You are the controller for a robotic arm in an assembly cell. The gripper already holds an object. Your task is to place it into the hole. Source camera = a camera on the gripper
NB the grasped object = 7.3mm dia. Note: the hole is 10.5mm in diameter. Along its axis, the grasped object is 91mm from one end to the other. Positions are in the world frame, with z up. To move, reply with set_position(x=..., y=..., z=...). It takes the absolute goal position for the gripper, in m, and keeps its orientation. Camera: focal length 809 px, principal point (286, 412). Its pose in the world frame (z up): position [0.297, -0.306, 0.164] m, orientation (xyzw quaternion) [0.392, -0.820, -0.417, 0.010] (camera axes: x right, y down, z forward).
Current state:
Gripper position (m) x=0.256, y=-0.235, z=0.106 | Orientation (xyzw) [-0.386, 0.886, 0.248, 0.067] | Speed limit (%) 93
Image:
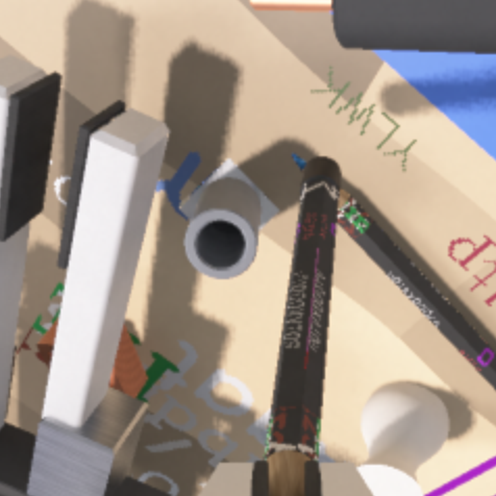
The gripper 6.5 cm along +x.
set_position(x=0.321, y=-0.235, z=0.106)
